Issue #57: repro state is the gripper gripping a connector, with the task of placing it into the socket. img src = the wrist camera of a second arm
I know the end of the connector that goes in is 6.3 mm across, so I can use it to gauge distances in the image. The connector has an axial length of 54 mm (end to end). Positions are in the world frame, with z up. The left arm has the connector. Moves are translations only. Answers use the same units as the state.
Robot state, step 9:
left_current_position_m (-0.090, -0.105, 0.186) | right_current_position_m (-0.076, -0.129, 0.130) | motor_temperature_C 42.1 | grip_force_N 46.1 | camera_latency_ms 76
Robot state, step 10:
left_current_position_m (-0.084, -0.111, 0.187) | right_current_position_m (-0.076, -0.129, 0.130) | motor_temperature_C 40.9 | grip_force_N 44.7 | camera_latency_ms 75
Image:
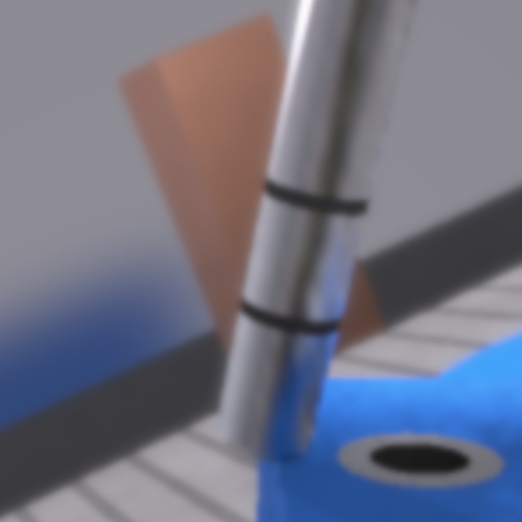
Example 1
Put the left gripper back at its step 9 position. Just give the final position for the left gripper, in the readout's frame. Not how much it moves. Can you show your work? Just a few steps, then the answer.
Now at (-0.084, -0.111, 0.187)
Move by (-0.006, 0.006, -0.001)
x: -0.084 - 0.006 = -0.090
y: -0.111 + 0.006 = -0.105
z: 0.187 - 0.001 = 0.186
Answer: (-0.090, -0.105, 0.186)
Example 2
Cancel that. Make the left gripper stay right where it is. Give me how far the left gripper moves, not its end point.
(0.000, 0.000, 0.000)
